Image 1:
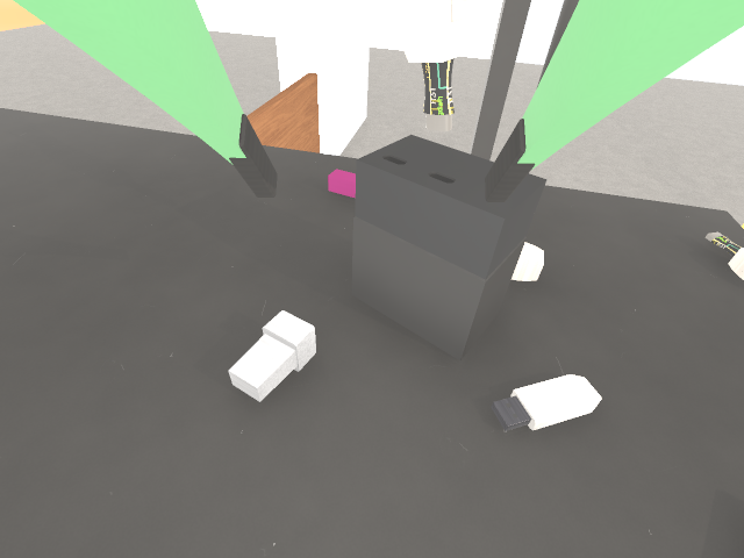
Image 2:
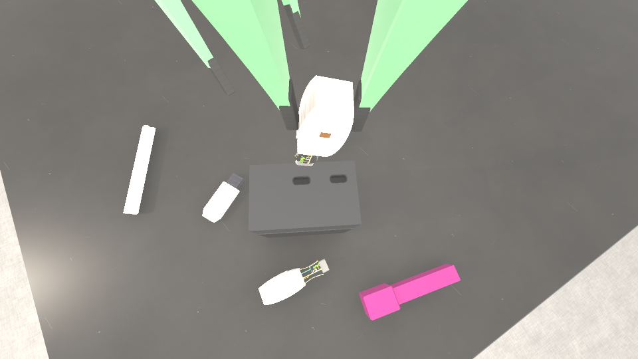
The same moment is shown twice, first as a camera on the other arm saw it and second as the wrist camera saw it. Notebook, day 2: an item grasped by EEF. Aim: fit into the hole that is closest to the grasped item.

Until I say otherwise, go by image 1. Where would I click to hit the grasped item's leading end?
(439, 129)

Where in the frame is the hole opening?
(441, 177)

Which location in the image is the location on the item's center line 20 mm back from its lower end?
(437, 70)

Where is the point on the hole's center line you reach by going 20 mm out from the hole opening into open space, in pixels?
(450, 129)

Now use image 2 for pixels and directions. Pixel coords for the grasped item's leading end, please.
(304, 162)

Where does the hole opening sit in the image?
(301, 180)

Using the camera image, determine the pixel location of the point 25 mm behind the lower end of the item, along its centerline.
(313, 142)

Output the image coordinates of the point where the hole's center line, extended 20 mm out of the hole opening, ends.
(300, 171)

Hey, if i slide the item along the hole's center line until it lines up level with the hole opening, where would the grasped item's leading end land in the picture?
(304, 173)

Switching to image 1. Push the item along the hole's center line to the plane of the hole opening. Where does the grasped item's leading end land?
(431, 179)

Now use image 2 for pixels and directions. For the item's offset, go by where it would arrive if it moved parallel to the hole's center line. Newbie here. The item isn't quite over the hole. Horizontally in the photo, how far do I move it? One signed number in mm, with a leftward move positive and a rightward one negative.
+2 mm

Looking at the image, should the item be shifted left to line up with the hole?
Yes

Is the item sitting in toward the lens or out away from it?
out

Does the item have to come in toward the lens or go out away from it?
in

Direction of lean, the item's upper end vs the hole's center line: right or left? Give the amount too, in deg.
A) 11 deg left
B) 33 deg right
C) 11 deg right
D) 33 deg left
C

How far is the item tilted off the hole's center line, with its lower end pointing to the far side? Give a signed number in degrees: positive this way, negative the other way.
-3

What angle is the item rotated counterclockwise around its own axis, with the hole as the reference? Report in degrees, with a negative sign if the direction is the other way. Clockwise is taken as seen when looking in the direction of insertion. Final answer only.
-4

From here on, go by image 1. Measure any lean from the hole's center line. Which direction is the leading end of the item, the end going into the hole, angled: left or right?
right

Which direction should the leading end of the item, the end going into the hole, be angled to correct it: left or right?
left

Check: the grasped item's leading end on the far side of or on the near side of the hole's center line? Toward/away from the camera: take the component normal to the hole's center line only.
near side

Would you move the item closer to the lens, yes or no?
No
